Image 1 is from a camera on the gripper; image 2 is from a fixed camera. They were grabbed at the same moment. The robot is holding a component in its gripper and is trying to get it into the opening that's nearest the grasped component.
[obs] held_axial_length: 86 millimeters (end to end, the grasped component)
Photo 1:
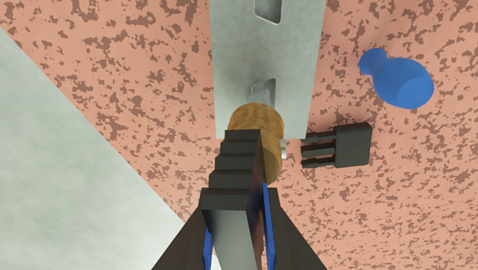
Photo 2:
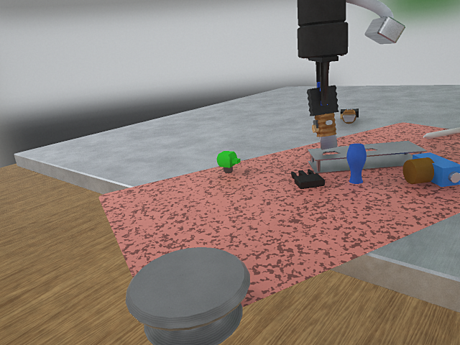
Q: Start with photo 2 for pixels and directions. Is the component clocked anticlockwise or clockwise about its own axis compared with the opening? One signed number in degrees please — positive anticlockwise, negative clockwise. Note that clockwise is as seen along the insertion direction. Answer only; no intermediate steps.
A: 8
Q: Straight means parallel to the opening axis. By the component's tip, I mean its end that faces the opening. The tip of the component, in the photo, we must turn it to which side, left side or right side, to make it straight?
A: left
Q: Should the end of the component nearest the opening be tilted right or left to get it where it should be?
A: left
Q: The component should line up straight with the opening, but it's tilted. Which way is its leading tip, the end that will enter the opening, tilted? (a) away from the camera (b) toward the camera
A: b
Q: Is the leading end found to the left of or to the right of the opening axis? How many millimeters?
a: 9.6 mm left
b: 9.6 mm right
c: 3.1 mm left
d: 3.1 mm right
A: c
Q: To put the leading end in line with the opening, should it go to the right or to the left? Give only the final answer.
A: Right
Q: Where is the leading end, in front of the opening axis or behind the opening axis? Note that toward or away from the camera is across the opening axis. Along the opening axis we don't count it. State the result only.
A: Behind
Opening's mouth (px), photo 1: (263, 99)
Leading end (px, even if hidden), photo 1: (260, 108)
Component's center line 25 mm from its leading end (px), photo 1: (254, 134)
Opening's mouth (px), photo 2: (330, 152)
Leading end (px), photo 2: (328, 148)
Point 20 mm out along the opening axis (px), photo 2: (330, 139)
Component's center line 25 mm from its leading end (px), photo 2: (326, 130)
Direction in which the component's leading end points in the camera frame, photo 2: [0.15, 0.97, 0.16]
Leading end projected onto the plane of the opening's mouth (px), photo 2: (328, 152)
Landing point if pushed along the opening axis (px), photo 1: (259, 103)
